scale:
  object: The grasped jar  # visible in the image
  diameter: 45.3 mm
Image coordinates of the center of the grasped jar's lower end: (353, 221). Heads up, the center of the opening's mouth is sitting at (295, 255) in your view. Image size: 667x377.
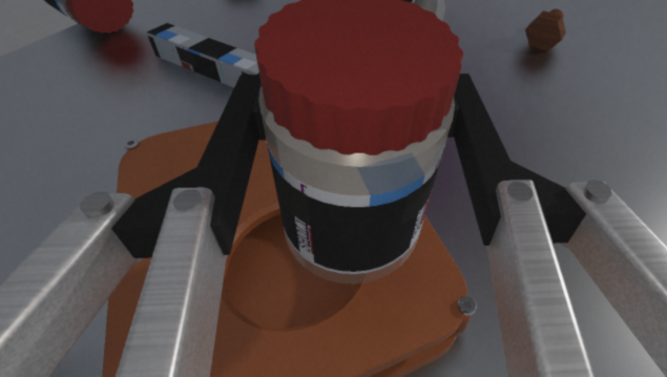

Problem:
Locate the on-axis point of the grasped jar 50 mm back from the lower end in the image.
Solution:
(358, 114)
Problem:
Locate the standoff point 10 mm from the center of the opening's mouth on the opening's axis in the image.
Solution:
(292, 240)
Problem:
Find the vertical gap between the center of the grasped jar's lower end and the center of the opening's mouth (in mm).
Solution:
27.4 mm
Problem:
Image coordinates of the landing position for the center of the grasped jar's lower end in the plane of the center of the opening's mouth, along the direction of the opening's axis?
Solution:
(354, 264)
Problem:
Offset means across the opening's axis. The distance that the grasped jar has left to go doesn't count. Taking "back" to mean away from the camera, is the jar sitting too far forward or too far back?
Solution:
too far forward
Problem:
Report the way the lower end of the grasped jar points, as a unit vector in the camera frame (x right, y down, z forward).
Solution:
[-0.09, 0.68, 0.73]
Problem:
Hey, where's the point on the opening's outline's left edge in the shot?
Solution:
(222, 268)
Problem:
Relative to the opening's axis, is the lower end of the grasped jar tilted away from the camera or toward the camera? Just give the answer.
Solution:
away
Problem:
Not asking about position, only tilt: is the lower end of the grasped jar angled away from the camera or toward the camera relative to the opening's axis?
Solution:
away
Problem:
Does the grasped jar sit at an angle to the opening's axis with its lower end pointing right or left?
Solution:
left
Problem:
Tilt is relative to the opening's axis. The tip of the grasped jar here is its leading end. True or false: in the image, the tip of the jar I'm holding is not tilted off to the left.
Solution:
False
